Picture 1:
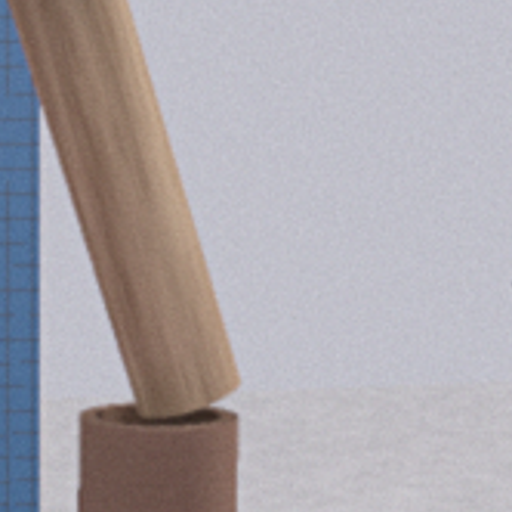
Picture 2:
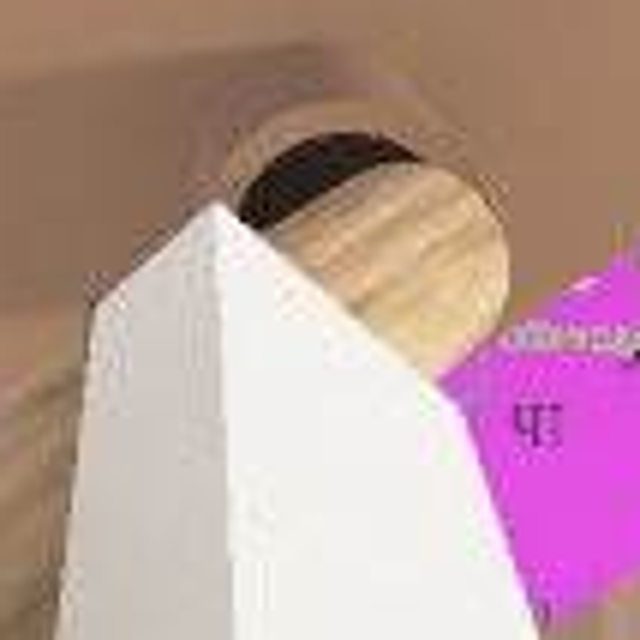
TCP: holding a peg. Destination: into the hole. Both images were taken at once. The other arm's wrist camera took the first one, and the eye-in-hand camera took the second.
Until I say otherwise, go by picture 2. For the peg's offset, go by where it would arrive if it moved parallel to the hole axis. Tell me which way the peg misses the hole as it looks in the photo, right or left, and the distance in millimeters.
Right, 4 millimeters

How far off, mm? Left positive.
-4 mm

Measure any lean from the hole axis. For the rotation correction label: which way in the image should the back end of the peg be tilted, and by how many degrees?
Right, 18.7°

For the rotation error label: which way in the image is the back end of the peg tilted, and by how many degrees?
Left, 18.7°

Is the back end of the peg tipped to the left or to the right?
left
